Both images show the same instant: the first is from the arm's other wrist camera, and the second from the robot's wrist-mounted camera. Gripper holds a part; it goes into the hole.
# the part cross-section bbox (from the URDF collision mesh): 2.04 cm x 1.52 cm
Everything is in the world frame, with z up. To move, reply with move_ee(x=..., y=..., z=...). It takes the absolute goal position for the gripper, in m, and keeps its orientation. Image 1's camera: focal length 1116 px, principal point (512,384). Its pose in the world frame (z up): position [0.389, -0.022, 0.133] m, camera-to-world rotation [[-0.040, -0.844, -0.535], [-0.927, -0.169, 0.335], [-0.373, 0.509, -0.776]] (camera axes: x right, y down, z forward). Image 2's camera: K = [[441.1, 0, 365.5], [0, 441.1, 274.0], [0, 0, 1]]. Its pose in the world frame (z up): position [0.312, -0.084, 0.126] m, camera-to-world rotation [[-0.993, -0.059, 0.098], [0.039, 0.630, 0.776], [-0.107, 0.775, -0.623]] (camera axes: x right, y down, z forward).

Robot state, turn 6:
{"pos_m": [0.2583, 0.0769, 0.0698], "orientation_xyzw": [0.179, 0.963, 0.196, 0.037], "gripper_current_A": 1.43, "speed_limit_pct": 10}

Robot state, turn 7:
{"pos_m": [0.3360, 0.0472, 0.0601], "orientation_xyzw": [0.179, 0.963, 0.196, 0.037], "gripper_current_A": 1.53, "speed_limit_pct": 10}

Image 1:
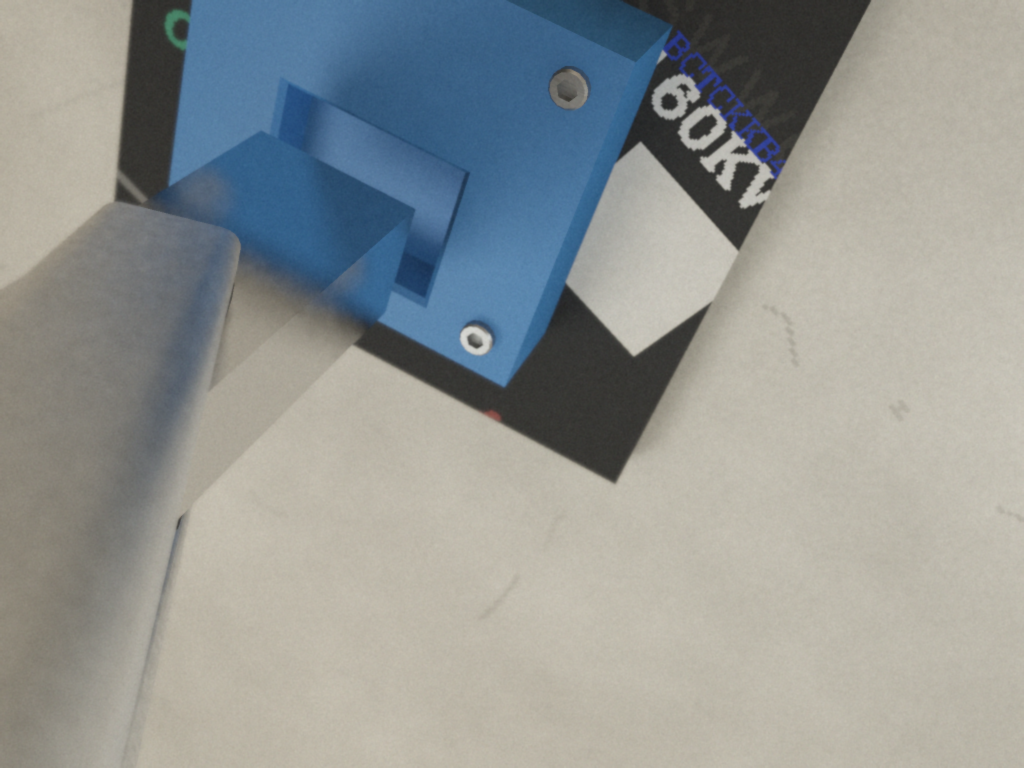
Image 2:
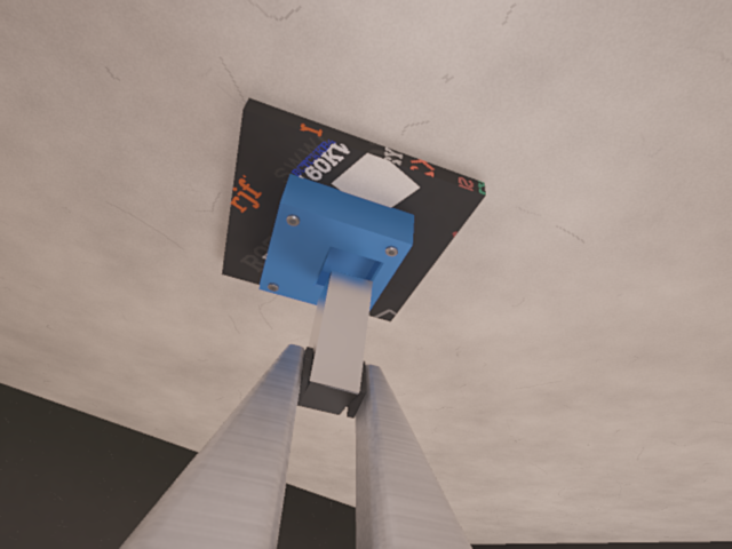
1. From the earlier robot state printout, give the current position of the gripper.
[0.3360, 0.0472, 0.0601]
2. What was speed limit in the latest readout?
10%
